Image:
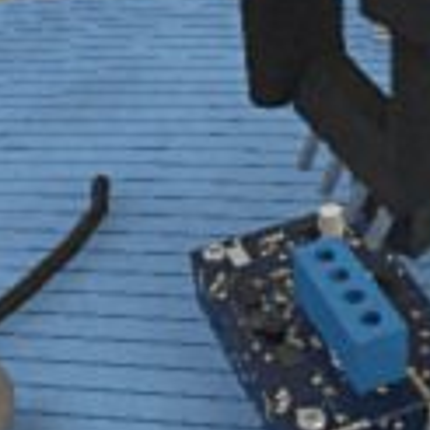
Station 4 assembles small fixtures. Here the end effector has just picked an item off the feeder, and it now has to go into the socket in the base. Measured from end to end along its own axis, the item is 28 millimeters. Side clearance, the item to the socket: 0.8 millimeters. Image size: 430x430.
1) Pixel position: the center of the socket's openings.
(346, 284)

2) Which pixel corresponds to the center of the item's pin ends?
(336, 204)

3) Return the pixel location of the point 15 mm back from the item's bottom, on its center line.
(358, 154)

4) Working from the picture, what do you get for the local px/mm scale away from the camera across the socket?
2.9

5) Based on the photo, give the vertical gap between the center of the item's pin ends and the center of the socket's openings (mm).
19

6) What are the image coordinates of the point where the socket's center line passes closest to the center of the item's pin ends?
(342, 214)

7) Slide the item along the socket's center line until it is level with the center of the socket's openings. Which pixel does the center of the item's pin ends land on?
(340, 274)

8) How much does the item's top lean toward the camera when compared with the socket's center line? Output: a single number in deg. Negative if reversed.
10

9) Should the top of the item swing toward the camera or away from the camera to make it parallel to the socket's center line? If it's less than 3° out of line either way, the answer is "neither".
Away

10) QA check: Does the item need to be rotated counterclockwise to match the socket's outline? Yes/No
No

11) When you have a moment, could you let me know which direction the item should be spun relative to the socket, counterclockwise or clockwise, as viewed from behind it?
Clockwise

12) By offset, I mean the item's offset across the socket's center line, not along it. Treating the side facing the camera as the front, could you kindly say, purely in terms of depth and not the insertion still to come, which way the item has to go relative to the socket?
Toward the front

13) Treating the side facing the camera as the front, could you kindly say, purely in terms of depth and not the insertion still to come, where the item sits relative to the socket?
Behind it

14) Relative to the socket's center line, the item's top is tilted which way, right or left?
Right

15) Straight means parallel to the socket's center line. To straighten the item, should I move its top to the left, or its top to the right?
Top to the left
